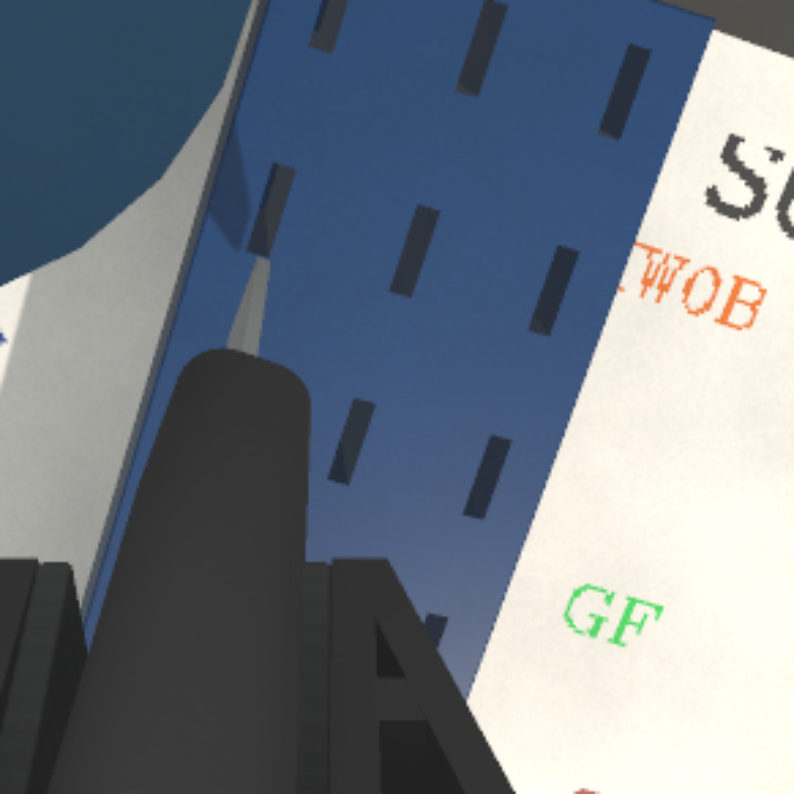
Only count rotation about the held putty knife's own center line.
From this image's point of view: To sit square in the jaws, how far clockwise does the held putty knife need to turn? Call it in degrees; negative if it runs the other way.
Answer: -20
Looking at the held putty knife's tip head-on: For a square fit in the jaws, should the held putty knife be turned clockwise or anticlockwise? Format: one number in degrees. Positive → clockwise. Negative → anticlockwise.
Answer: 20
